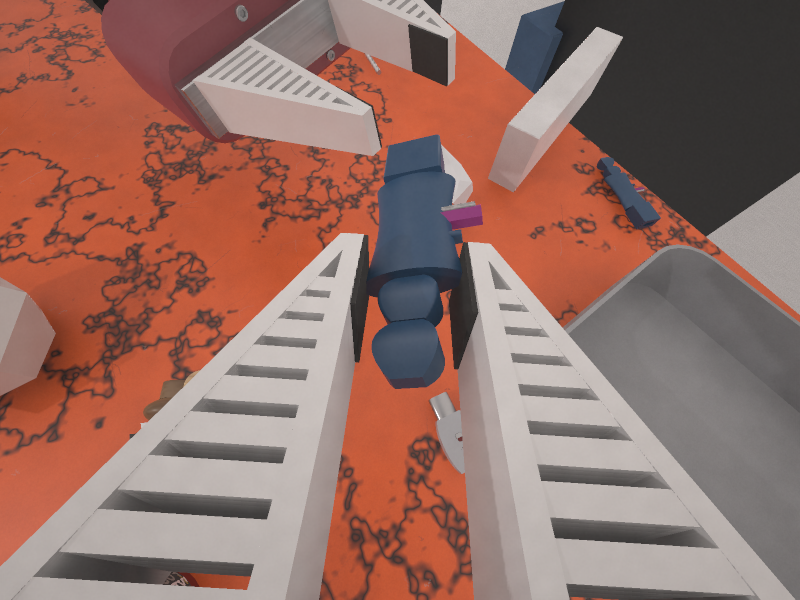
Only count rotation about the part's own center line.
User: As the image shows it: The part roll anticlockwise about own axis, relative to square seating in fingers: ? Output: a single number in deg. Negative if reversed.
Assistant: +17
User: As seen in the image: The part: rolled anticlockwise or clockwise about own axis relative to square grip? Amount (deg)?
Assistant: 17° anticlockwise
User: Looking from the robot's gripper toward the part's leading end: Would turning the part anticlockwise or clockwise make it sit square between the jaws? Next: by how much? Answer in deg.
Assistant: 17° clockwise
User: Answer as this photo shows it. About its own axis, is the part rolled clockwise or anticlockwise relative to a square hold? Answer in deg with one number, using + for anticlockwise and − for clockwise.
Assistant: +17
